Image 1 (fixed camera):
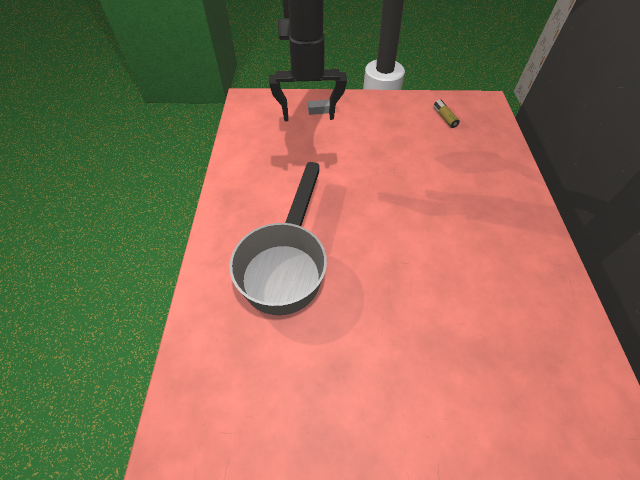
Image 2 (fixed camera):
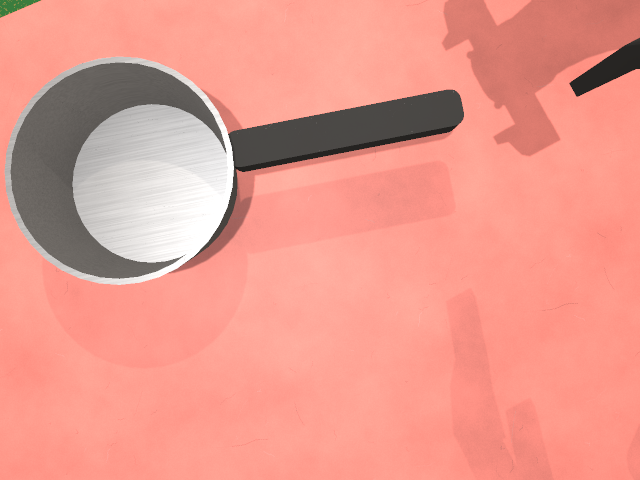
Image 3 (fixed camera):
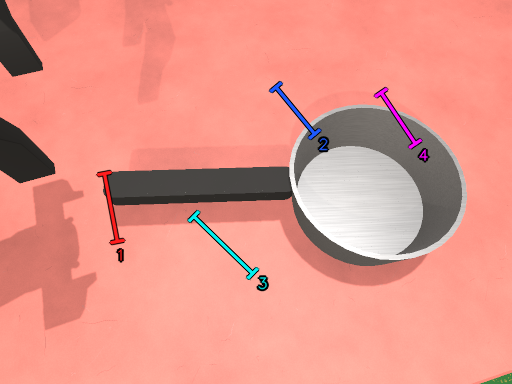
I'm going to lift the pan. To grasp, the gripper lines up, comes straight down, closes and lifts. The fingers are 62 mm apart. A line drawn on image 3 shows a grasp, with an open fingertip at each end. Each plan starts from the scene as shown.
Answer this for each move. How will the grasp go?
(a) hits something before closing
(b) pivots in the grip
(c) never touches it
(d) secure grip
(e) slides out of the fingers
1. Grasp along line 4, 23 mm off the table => a
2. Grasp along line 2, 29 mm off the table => a
